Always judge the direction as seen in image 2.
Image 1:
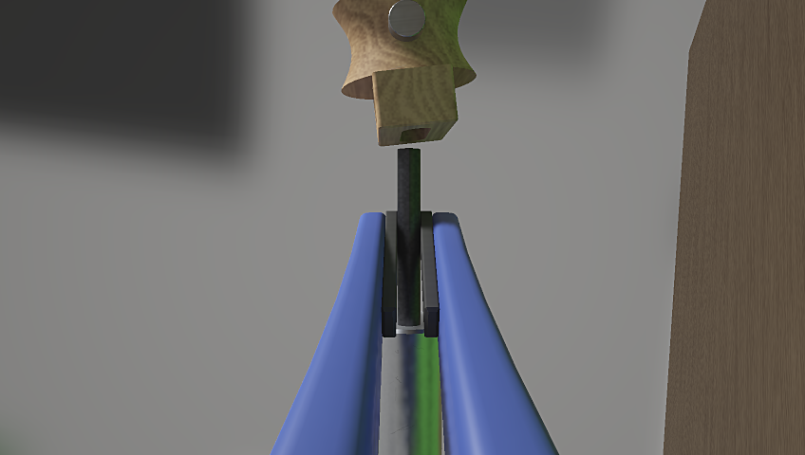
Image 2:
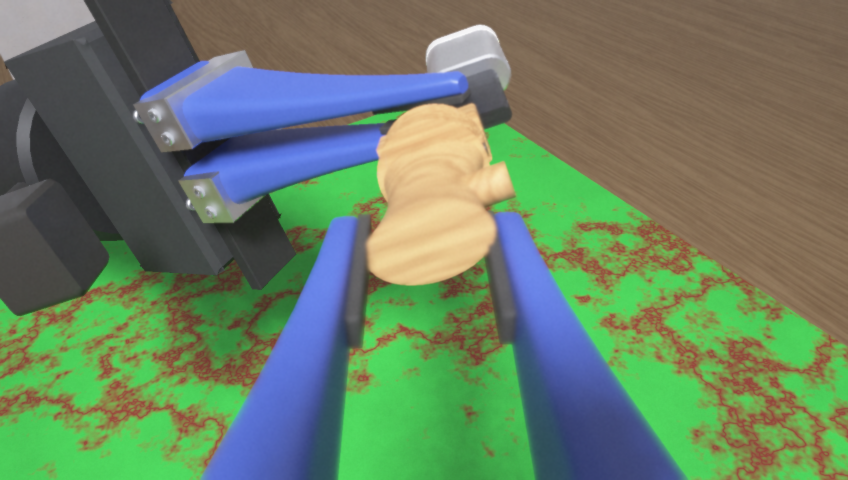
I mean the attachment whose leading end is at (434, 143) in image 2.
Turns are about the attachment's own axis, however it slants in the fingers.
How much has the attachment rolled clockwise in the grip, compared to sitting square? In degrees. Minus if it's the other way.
-20

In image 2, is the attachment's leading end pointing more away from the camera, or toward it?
away
